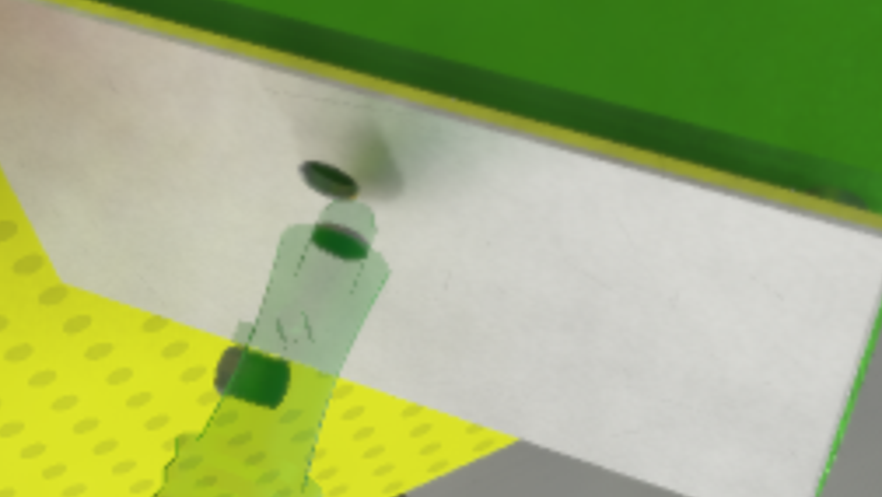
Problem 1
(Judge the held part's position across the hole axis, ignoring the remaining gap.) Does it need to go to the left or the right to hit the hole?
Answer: left

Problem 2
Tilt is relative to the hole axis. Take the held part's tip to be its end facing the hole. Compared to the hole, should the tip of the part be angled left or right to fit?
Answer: Right.

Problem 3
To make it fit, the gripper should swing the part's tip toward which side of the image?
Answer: Right
